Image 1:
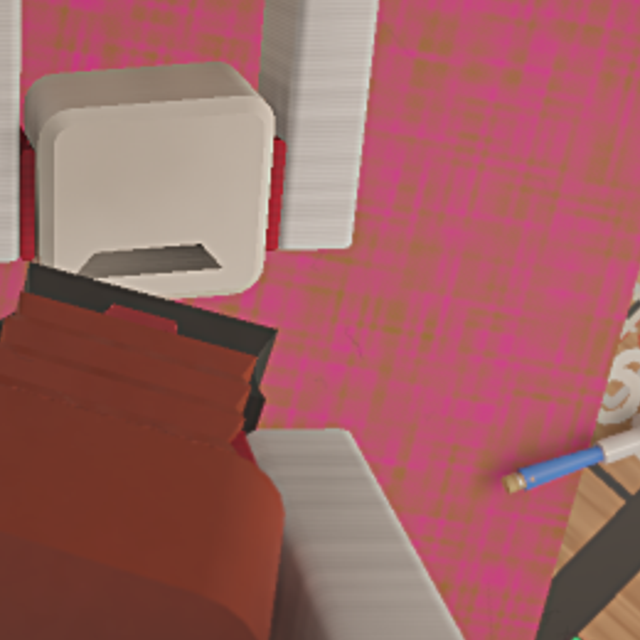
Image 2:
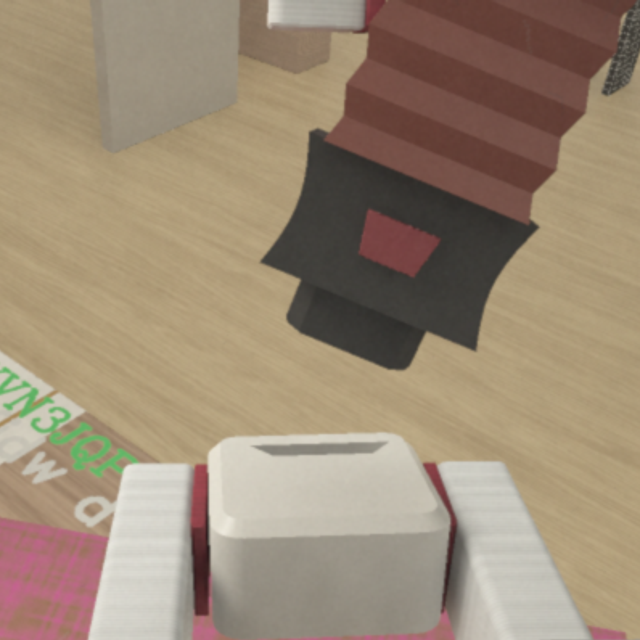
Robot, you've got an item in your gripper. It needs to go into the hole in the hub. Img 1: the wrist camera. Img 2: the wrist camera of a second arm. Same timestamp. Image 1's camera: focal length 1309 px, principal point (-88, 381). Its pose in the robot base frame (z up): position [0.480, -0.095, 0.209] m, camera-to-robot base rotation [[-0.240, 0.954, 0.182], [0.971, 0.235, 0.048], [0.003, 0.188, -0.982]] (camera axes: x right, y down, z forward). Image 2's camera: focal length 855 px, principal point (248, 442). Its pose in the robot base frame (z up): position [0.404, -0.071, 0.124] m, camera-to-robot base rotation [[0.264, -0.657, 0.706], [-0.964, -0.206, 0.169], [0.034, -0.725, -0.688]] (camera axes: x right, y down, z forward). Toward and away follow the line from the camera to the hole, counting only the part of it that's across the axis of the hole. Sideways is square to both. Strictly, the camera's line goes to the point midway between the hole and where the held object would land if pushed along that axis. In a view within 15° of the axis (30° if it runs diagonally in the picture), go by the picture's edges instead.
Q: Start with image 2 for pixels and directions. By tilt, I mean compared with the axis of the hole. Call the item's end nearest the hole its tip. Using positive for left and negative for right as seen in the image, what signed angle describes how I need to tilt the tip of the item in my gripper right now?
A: -21°
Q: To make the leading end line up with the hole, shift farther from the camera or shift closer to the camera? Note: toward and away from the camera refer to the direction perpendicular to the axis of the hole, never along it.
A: closer
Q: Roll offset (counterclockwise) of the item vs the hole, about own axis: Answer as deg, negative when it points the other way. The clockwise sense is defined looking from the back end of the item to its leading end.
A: -12
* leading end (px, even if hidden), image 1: (148, 318)
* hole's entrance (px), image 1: (147, 261)
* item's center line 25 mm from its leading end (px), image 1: (108, 423)
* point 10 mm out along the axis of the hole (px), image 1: (164, 296)
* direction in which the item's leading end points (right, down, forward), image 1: [0.31, -0.47, 0.83]
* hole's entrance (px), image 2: (321, 449)
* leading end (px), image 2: (345, 349)
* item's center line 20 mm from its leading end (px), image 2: (410, 201)
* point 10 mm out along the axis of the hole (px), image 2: (323, 379)
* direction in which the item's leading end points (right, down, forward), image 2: [-0.35, 0.85, 0.40]
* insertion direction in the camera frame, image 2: [0.01, 0.91, 0.41]
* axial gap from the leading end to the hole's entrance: 13.9 mm
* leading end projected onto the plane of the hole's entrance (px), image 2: (341, 446)
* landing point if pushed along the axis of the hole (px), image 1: (125, 268)
